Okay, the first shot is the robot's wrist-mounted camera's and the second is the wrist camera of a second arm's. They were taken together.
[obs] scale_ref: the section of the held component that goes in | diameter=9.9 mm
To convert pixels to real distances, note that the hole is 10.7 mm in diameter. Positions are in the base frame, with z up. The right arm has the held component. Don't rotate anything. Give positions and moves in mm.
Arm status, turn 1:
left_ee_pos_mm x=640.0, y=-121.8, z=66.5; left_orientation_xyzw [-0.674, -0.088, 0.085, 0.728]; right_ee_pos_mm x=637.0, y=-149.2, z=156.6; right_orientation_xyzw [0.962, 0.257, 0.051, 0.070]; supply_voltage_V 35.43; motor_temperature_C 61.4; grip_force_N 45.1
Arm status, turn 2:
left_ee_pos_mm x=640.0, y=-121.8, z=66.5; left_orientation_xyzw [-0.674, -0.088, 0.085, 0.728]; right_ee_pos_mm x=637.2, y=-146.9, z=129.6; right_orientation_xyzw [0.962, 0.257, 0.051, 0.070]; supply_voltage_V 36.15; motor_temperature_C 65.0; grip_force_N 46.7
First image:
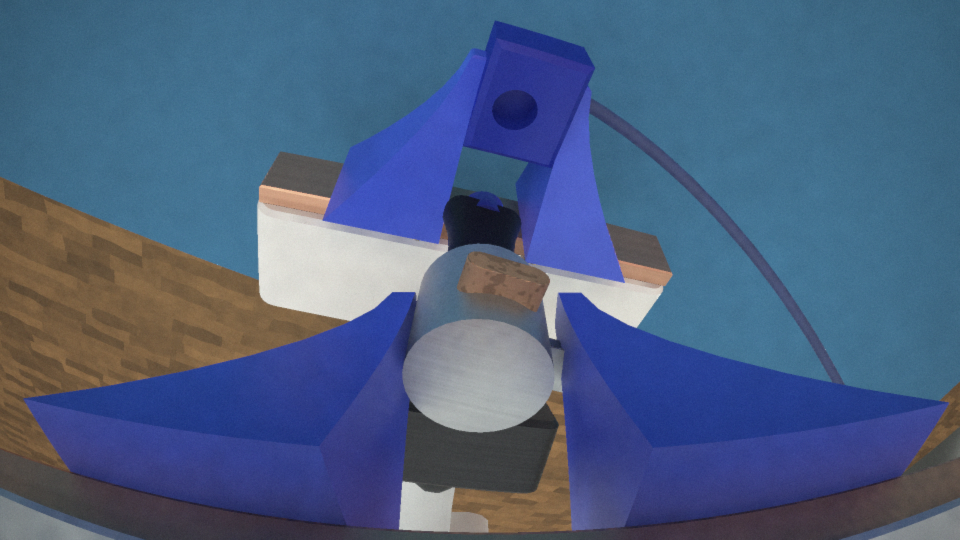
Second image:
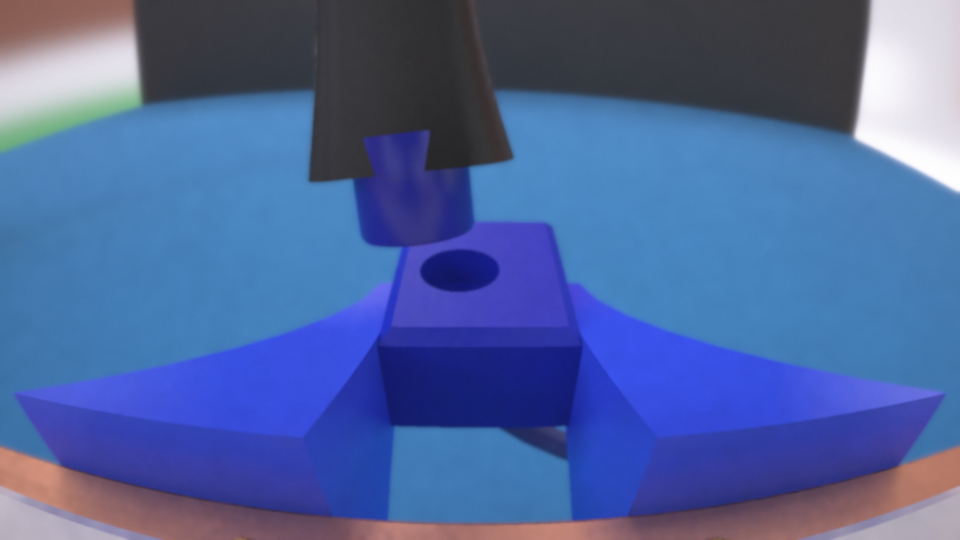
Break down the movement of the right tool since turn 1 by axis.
x=0.2, y=2.3, z=-27.0
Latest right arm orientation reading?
[0.962, 0.257, 0.051, 0.070]
